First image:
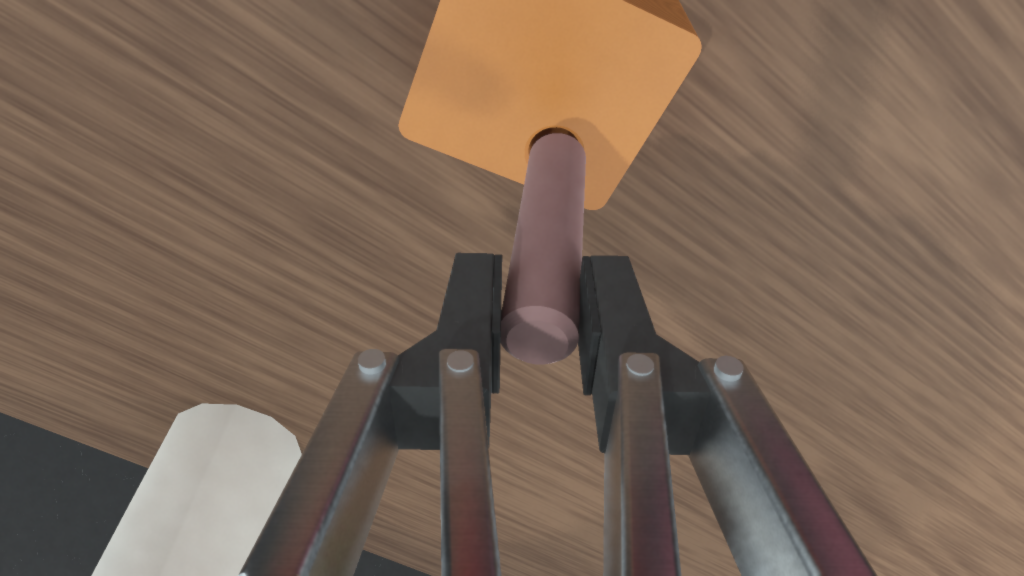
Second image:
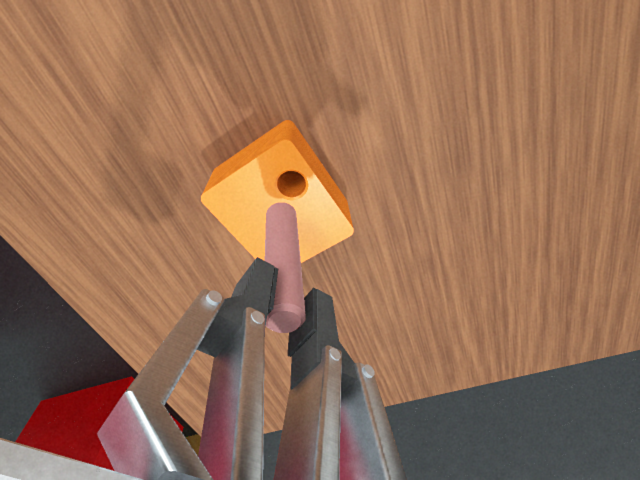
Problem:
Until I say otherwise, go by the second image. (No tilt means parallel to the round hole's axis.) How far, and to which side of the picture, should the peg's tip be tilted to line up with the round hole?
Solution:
4° to the right
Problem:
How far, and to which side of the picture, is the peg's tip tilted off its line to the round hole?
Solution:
4° to the left
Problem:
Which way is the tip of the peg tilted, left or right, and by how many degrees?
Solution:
Left, 4 degrees
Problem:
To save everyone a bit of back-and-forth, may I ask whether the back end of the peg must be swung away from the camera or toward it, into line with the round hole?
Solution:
Toward
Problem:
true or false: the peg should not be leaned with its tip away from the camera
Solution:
false
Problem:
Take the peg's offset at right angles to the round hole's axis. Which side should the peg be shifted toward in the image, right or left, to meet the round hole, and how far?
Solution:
Right, 4.7 mm
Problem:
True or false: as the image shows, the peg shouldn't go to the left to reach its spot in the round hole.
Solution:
True
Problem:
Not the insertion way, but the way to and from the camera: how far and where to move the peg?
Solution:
8.2 mm closer to the camera
